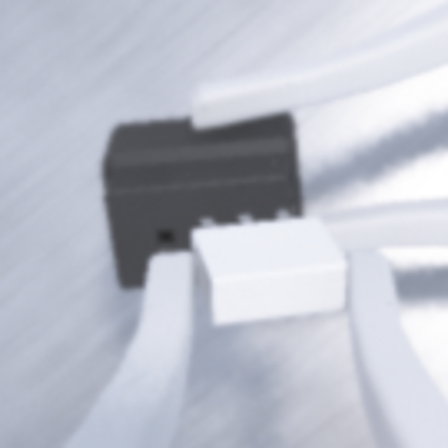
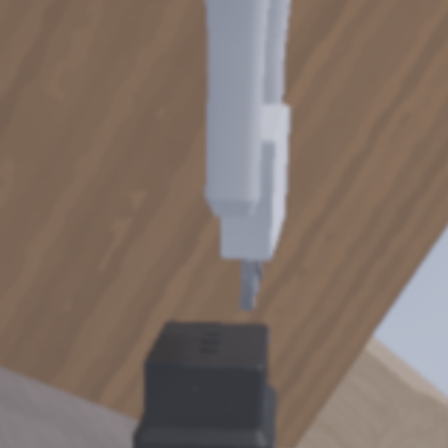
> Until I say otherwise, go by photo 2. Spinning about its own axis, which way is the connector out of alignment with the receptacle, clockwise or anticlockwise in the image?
It's out clockwise.
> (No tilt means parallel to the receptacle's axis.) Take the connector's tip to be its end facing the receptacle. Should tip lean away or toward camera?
toward
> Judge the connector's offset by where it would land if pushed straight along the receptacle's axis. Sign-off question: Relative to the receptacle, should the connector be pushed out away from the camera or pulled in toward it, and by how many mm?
Out away from the camera, 6.9 mm
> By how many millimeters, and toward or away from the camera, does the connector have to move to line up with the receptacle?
6.9 mm away from the camera.
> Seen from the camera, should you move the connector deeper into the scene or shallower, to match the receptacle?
Deeper
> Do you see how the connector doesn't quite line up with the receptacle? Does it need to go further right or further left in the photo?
It needs to go further left.
